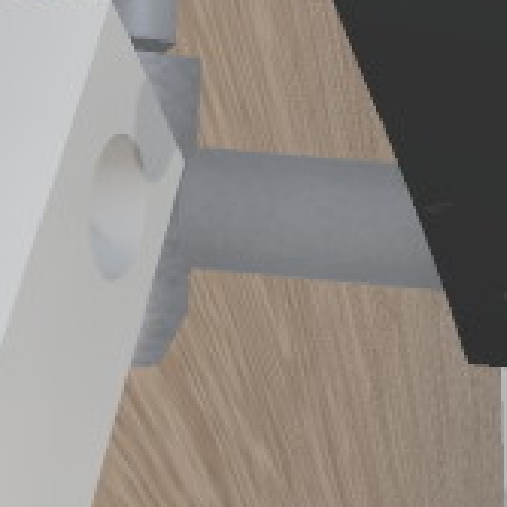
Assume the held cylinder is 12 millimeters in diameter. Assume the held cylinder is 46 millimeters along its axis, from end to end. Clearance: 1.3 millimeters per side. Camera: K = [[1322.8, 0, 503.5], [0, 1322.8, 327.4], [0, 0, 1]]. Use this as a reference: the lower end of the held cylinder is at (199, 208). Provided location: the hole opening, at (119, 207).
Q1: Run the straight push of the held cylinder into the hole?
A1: Yes. It's lined up and straight, so push it straight in.
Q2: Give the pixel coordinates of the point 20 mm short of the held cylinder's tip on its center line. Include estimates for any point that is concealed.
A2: (401, 225)
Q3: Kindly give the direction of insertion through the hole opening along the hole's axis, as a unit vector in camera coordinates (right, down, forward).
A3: [-0.99, -0.10, 0.08]
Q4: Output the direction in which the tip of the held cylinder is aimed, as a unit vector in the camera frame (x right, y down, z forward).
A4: [-0.99, -0.09, 0.07]
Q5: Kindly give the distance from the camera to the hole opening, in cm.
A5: 13.6 cm
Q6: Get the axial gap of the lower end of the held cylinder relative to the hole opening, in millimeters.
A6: 8 mm
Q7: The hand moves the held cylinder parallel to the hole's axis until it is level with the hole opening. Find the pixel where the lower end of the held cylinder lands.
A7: (120, 200)
